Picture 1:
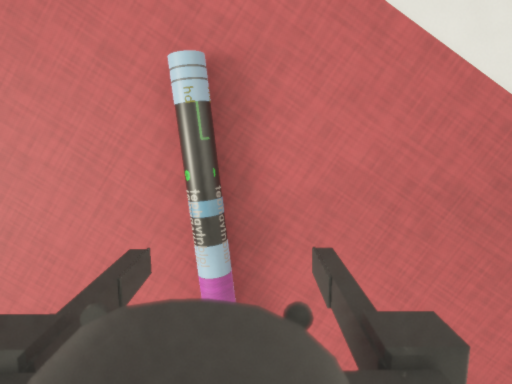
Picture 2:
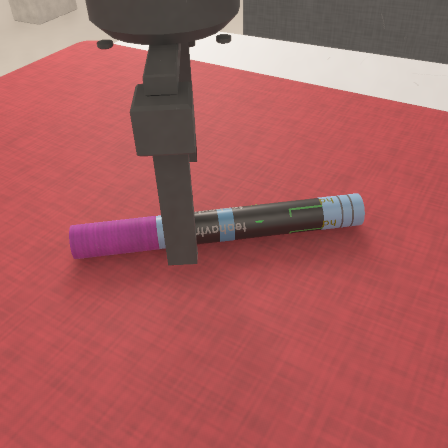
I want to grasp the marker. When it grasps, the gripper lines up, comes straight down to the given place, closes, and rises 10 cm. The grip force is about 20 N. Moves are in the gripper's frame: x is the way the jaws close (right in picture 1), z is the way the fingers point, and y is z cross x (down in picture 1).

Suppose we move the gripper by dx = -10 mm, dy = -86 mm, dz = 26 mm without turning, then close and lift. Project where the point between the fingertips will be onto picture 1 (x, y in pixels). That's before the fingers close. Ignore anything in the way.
[209, 52]

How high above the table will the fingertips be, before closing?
7 mm

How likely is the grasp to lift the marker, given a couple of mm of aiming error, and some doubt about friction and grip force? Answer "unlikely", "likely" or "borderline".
likely

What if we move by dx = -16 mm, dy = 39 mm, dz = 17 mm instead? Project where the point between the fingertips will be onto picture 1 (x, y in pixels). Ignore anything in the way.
[202, 324]

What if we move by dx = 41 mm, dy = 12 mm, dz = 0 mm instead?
[331, 287]

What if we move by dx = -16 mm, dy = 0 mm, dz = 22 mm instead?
[200, 243]

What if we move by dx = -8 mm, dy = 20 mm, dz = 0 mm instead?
[214, 305]
